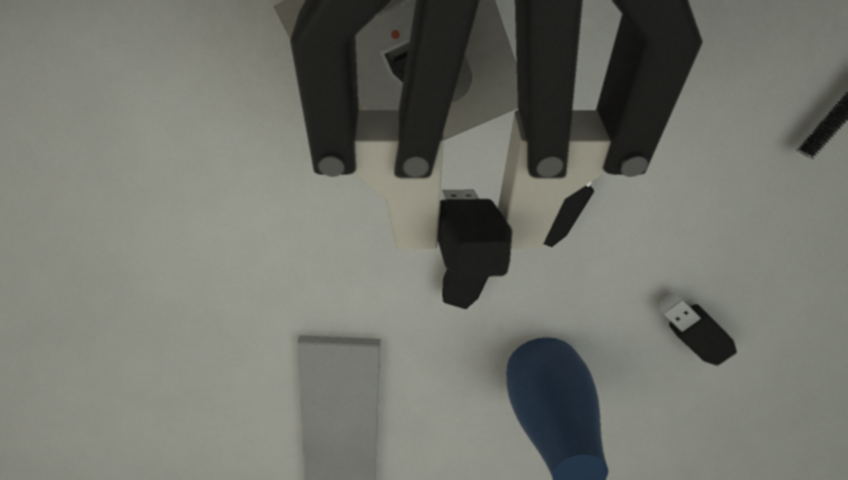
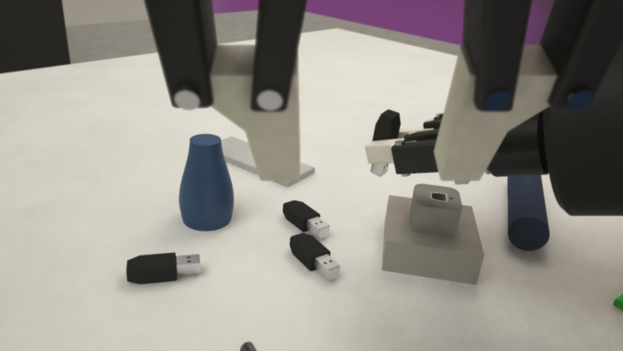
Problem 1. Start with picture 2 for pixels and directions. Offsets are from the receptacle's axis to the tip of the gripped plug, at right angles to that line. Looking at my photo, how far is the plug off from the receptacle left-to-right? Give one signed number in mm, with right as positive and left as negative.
-34.8 mm
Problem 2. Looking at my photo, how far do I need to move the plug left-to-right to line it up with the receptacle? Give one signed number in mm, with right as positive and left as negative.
+34.8 mm
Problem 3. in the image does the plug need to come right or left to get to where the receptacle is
right
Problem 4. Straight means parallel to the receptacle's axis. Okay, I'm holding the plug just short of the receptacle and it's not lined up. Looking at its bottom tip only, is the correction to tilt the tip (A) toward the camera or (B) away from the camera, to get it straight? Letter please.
A
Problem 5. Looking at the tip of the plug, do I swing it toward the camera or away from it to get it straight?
Toward
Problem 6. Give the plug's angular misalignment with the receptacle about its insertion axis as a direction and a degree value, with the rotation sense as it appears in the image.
clockwise 24 deg
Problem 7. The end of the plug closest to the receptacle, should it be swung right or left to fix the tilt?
It should be swung right.
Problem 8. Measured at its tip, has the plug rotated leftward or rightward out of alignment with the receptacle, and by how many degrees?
Leftward, 3°
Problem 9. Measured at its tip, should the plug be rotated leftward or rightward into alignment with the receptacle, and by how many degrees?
Rightward, 3°
